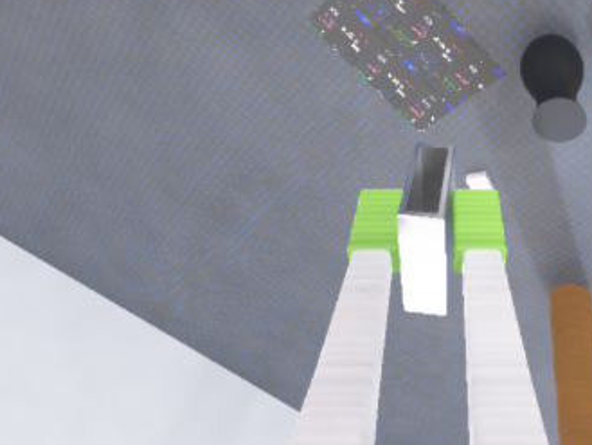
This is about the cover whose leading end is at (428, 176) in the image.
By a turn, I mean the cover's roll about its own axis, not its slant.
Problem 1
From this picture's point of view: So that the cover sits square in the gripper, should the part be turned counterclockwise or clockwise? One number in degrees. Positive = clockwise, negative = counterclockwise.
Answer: -7

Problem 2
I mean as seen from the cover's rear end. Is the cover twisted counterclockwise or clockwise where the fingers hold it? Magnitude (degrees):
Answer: 7° counterclockwise
